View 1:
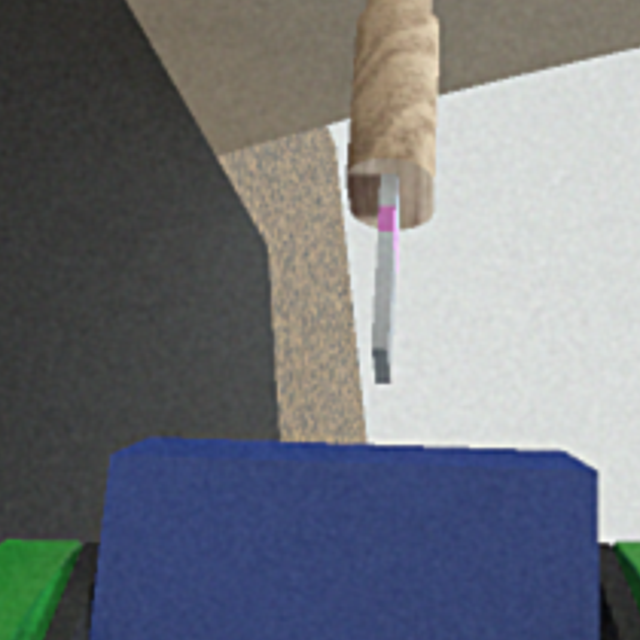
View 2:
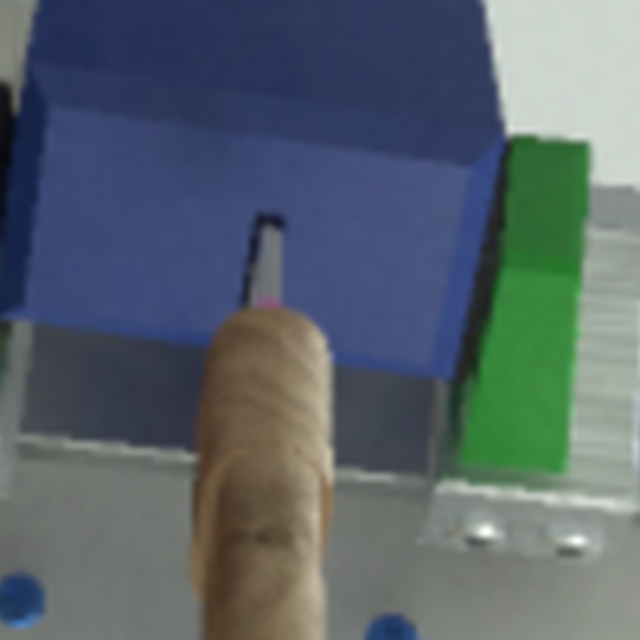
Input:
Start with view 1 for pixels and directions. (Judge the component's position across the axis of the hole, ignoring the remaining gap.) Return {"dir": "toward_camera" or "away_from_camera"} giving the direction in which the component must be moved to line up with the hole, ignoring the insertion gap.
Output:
{"dir": "toward_camera"}
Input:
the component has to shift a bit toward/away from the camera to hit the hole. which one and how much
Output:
toward, 4.6 mm
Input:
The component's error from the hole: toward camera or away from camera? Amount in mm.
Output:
Away from camera, 4.6 mm.
